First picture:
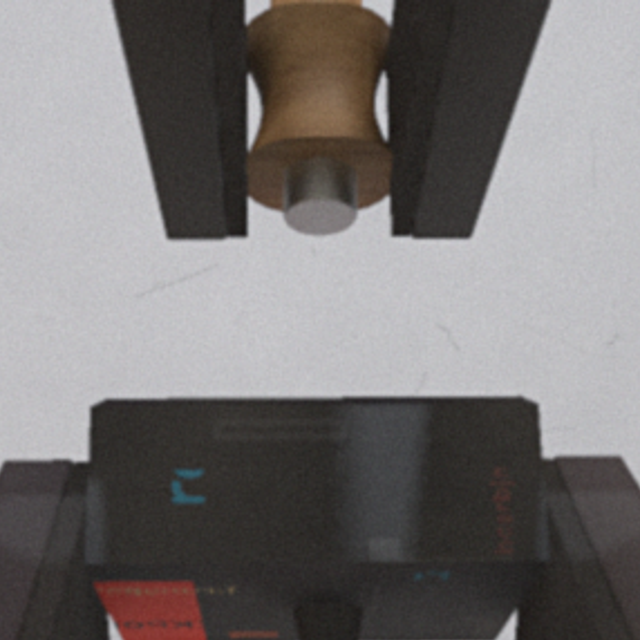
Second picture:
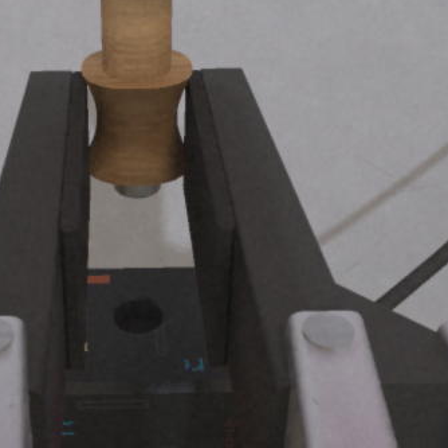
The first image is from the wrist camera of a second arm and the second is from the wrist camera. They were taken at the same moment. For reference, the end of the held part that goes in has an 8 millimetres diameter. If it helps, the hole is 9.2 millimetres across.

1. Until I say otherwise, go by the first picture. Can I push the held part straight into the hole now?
Yes. It's lined up and straight, so slide it straight in.
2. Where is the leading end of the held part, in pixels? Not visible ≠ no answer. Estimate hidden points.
(320, 218)
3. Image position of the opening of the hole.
(325, 458)
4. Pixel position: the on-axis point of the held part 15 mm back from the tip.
(317, 97)
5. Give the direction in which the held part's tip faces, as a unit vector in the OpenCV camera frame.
[0.01, 0.96, -0.29]
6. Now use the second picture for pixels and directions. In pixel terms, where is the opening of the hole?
(138, 314)
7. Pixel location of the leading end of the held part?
(137, 185)
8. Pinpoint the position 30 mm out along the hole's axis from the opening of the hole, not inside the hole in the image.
(137, 171)
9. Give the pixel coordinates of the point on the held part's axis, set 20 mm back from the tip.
(136, 75)
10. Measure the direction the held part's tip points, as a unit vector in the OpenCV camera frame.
[0.02, 0.88, 0.47]
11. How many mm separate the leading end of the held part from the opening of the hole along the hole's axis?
27.3 mm
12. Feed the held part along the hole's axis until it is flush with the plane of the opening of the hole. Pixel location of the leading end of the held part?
(137, 315)
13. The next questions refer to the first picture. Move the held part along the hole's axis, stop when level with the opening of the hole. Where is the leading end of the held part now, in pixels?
(324, 457)
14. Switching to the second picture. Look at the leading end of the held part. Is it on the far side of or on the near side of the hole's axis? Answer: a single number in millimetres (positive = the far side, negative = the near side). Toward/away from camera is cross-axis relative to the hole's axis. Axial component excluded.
-0.2
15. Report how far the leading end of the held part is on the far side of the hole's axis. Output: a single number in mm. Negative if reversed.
-0.2
